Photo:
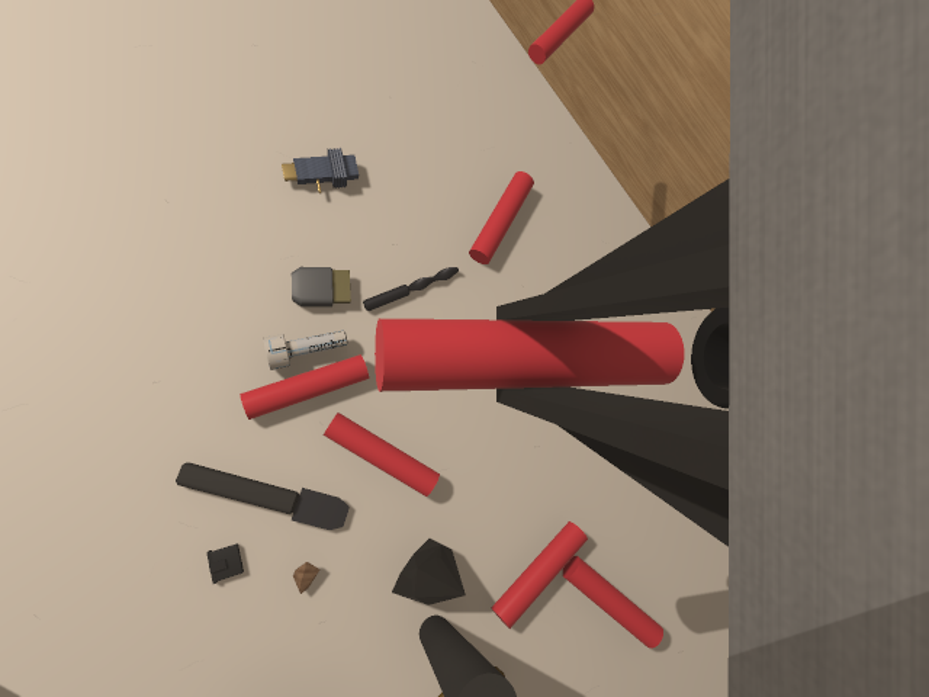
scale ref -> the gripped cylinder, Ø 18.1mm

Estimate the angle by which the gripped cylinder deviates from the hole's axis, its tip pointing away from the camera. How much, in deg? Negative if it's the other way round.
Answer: 0

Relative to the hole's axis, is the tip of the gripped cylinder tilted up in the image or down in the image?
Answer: Up

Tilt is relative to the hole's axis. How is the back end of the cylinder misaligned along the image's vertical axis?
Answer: Tilted down

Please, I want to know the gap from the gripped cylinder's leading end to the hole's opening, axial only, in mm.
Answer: 10.7 mm

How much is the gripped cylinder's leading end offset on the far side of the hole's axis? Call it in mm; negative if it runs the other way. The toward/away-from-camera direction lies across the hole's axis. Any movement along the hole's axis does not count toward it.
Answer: 13.3

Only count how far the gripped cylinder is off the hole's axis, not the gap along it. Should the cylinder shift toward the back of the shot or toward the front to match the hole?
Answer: Toward the front

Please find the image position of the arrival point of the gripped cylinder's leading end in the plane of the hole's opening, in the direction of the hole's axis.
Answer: (693,355)

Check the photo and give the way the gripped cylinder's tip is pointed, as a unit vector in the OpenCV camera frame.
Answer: [0.96, 0.00, 0.28]

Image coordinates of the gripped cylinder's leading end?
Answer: (663,353)

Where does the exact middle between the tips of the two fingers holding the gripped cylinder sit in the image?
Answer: (519,353)
